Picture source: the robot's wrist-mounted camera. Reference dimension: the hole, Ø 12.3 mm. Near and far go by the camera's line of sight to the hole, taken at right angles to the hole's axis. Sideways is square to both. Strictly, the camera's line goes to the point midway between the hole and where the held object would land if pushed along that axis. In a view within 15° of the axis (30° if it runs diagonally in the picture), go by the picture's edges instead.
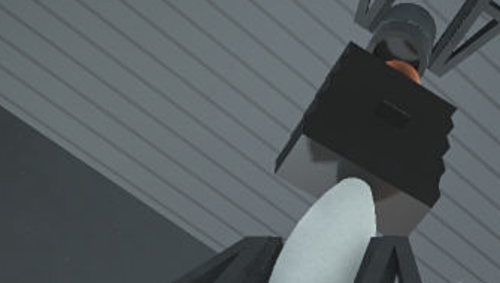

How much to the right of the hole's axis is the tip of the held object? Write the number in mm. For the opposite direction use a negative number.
2.3
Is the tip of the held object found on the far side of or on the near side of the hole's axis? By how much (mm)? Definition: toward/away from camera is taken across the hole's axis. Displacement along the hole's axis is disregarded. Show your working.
Tip at (397, 80), hole at (395, 59)
Gap along the axis ≈ 6.8 mm
Pushed straight in, it lands at (401, 69)
Its miss has a component of 6.6 px to the far side
Scale that way ≈ 3.55 px/mm
Offset = 6.6 / 3.55 = 1.9 mm
Final answer: 1.9 mm to the far side
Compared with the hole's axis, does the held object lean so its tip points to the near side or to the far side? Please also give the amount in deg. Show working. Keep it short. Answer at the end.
If it were straight, the held object would be seen about 26° from end-on
It's seen about 28° from end-on
Its tail end leans 28 - 26 = 2° to the far side, so its tip points to the near side
Final answer: 2° to the near side
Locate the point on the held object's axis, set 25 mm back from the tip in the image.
(377, 131)
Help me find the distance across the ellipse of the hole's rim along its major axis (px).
49
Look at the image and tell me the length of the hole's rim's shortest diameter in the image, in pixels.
43
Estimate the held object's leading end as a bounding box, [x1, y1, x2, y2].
[376, 60, 419, 99]
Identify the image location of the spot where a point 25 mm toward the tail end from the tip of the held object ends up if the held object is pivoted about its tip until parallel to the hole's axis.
(379, 127)
